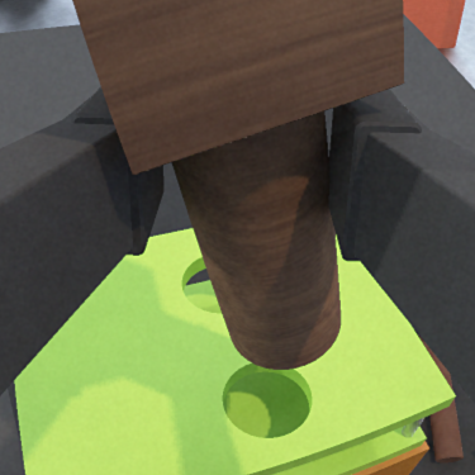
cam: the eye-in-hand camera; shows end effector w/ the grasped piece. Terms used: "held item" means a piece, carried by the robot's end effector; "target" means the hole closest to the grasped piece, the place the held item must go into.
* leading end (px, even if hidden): (285, 325)
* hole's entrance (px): (267, 398)
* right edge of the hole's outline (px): (312, 402)
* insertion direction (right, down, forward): [-0.03, 0.81, 0.58]
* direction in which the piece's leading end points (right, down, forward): [0.15, 0.80, 0.58]
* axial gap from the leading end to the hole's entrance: 46 mm
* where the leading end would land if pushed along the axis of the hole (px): (274, 404)
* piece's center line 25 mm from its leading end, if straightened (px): (293, 261)
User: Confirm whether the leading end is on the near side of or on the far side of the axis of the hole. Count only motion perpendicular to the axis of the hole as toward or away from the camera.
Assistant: near side
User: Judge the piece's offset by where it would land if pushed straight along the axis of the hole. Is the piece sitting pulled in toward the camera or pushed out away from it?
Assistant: Pulled in toward the camera, 2 mm.
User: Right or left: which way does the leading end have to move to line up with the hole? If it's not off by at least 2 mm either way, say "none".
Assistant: left
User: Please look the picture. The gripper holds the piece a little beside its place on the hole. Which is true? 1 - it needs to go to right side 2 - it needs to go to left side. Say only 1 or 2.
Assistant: 2
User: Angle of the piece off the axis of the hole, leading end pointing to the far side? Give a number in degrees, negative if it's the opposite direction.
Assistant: 2
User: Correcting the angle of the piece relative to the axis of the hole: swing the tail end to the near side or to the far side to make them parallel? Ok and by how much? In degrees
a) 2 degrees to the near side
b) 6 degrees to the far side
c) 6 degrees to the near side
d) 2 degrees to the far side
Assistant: d
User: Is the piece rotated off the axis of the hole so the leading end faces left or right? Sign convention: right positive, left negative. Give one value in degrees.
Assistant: 10
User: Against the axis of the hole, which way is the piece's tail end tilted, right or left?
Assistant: left
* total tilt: 10 degrees
